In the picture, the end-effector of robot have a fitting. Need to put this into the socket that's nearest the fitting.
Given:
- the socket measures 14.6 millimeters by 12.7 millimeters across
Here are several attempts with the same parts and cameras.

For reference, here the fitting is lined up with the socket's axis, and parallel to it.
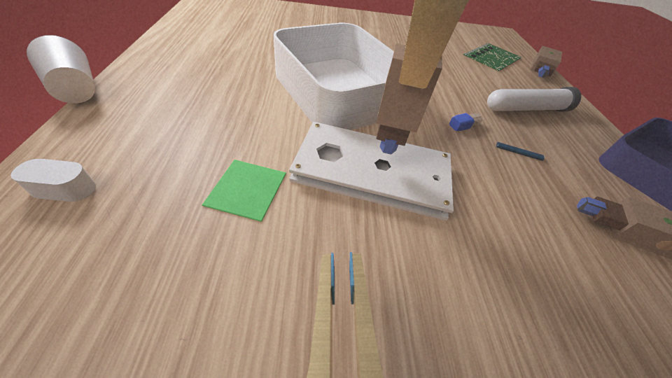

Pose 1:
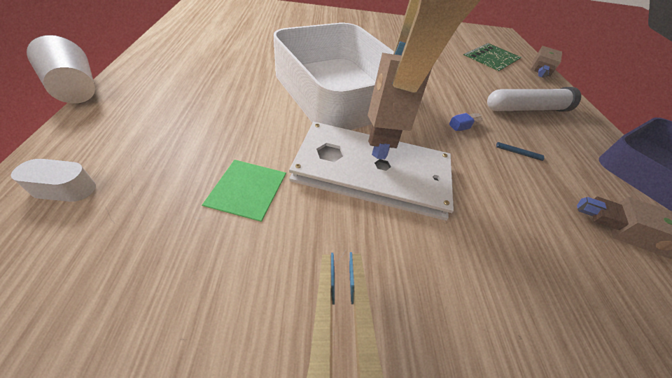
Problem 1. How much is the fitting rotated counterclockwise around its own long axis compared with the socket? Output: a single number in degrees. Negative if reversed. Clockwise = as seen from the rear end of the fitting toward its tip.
18.1
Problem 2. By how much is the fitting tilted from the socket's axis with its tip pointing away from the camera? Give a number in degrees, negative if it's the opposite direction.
-14.0
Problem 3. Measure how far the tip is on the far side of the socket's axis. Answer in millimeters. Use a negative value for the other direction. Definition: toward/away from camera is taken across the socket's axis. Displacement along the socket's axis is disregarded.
0
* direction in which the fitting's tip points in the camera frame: [-0.16, 0.80, 0.57]
